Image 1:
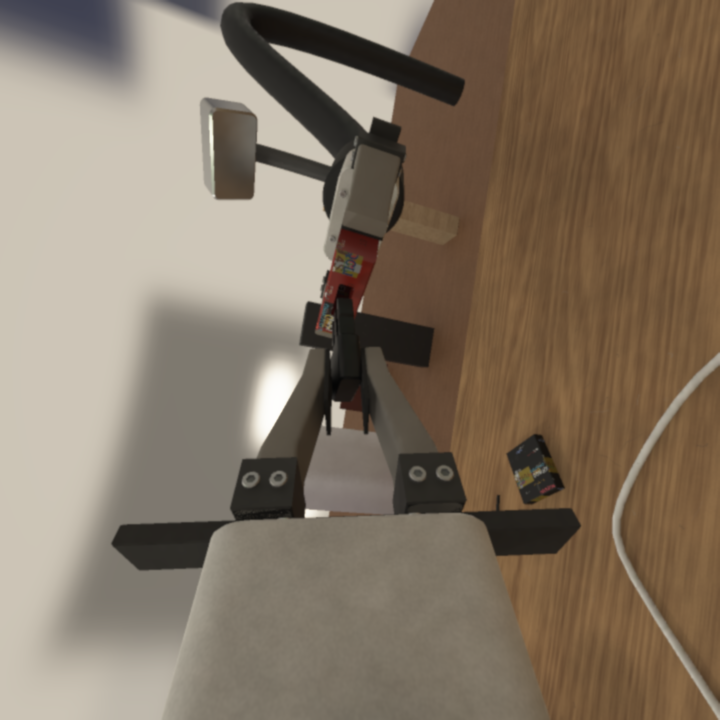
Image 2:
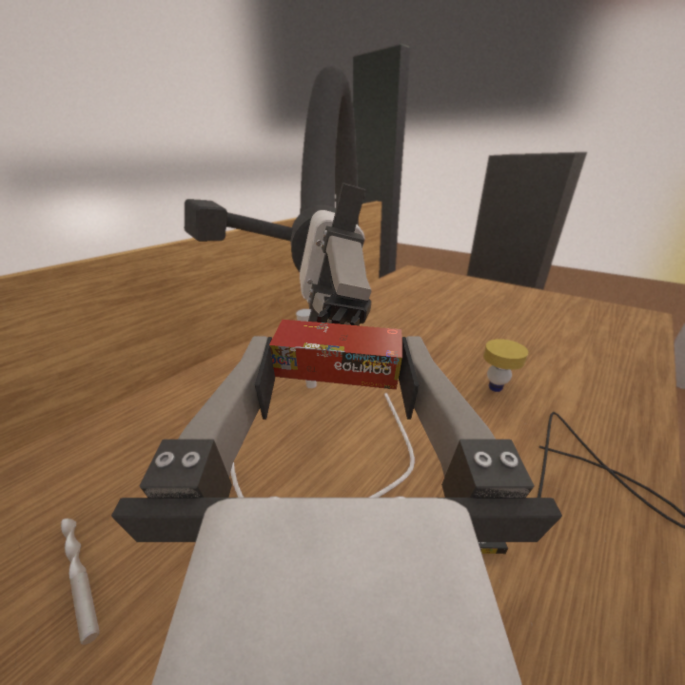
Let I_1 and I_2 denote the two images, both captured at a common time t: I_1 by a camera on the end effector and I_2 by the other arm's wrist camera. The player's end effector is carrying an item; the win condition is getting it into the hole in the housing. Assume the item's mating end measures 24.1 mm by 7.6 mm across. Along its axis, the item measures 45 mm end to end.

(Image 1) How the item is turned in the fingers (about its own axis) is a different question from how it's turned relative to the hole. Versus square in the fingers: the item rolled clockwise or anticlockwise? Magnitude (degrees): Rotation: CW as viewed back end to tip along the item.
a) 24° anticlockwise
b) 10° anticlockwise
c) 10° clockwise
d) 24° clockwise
c

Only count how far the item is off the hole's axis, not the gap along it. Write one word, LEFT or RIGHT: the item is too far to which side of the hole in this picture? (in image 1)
RIGHT

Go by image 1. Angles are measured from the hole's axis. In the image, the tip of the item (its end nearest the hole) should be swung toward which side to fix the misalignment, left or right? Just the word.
right

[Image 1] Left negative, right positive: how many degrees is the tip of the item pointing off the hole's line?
-13°

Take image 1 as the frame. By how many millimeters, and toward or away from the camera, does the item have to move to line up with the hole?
5.9 mm away from the camera.

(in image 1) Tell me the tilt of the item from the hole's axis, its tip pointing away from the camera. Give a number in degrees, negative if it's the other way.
-7

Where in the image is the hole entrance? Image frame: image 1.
(342,302)

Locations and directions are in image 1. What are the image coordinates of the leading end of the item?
(341,311)

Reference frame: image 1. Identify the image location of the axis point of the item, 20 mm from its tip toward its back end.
(343,344)

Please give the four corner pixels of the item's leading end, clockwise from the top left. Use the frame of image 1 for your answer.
(337,297), (352,298), (345,324), (331,323)

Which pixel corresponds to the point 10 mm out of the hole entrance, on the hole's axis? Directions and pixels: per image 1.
(339,315)

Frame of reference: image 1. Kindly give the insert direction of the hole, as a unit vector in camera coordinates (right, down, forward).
[0.13, -0.81, 0.57]

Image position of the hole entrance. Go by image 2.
(342,339)

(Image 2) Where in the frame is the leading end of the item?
(335,325)

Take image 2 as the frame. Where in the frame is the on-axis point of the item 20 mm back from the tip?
(343,314)

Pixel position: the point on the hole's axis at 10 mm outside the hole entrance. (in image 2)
(345,328)

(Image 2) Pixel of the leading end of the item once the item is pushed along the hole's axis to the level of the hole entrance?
(331,339)

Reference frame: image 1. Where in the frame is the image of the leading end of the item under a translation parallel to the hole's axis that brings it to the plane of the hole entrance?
(345,294)

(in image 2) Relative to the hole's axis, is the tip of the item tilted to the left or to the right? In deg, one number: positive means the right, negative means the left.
-8

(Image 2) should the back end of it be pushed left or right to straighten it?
left
